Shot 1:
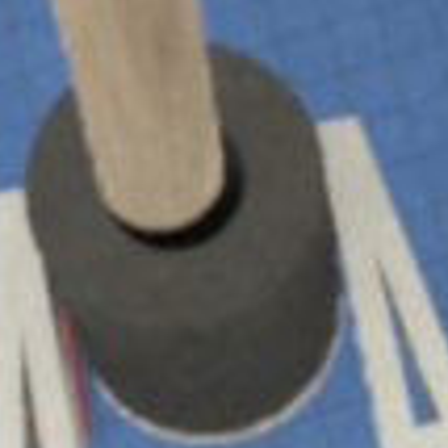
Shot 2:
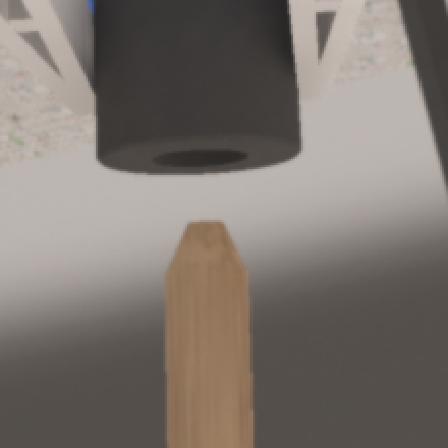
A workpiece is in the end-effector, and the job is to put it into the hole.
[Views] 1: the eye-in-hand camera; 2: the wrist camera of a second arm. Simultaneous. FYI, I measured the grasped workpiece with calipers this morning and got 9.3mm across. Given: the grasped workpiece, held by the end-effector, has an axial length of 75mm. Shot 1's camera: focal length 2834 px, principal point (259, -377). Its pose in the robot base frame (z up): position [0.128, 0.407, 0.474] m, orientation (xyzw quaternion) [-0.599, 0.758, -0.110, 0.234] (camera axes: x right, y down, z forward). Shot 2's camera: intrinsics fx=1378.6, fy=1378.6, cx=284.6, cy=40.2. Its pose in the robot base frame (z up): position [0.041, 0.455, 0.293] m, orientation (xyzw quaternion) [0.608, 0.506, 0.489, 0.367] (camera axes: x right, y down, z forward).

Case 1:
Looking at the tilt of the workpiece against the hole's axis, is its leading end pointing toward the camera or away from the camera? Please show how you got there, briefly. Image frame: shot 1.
If it were straight, the workpiece would be seen about 18° from end-on
It's seen about 21° from end-on
Its tail end leans 21 - 18 = 3° away from the camera, so its leading end points toward the camera
=> toward
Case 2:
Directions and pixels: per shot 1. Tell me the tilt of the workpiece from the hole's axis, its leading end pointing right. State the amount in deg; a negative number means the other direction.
-2
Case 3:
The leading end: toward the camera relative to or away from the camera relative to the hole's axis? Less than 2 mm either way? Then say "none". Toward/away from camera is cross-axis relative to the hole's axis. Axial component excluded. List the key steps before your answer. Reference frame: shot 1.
Shot 1: leading end at (165, 195), hole at (174, 180)
Shot 2: leading end at (205, 222), hole at (200, 158)
Let g be the gap along the axis, d the offset away from shot 1's camera, and s the offset to the right in shot 1
s ≈ -0.9 mm
In shot 1 it looks -0.8 mm out along the axis: 0.32 g + 0.95 d + 0.01 s = -0.8
In shot 2 it looks 7.2 mm out along the axis: 0.98 g + 0.17 d + 0.03 s = 7.2
Solving: g = 8.0 mm, d = -3.5 mm
=> toward
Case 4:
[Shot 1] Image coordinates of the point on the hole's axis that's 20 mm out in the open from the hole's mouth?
(150, 94)
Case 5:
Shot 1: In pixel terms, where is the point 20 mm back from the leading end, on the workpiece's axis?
(144, 92)
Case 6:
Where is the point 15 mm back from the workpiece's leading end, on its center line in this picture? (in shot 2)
(208, 359)
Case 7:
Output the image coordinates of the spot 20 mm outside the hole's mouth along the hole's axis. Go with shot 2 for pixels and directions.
(207, 333)
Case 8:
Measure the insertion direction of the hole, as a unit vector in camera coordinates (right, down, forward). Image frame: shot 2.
[-0.06, -0.97, 0.26]
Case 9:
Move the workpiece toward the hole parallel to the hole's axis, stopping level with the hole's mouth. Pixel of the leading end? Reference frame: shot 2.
(202, 152)
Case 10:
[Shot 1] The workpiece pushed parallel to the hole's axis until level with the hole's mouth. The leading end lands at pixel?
(174, 226)
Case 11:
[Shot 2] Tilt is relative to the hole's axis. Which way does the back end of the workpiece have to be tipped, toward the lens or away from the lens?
Toward the lens
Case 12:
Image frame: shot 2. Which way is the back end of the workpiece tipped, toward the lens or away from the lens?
Away from the lens
